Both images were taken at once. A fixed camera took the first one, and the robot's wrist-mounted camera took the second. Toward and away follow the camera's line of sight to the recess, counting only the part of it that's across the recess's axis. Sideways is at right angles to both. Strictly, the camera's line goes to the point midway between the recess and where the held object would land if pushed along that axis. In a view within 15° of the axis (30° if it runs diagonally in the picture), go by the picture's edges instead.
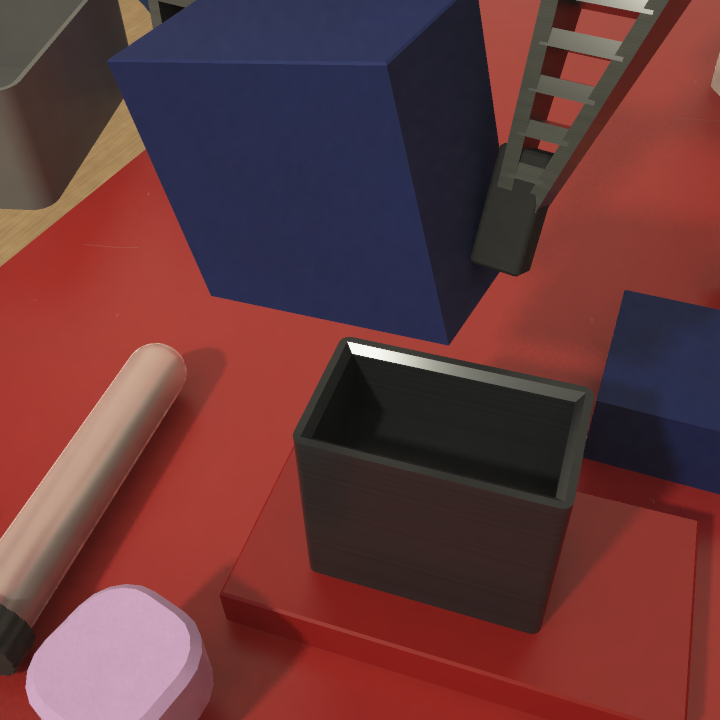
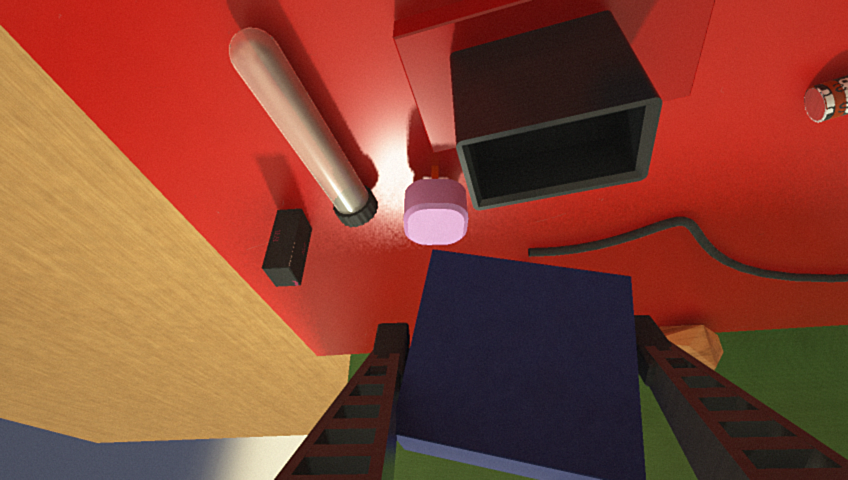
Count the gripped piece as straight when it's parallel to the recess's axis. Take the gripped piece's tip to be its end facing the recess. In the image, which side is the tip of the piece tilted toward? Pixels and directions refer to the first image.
Right
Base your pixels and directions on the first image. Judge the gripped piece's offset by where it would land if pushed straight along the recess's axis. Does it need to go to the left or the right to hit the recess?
right
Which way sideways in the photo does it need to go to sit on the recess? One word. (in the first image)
right
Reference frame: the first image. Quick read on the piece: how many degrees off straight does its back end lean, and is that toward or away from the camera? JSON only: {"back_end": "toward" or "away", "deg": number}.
{"back_end": "away", "deg": 3}
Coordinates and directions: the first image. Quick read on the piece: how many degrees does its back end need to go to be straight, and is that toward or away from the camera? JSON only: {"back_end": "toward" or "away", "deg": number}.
{"back_end": "toward", "deg": 3}
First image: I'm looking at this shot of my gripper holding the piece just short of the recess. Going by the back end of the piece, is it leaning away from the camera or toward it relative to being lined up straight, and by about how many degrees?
Away from the camera, 3°
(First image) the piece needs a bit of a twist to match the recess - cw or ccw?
ccw
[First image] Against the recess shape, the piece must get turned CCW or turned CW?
CCW
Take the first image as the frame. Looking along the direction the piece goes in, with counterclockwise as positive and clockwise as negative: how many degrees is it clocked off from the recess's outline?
-12°
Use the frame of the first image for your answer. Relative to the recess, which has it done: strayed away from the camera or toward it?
toward
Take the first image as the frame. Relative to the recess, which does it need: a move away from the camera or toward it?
away
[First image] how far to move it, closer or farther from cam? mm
farther, 1.5 mm
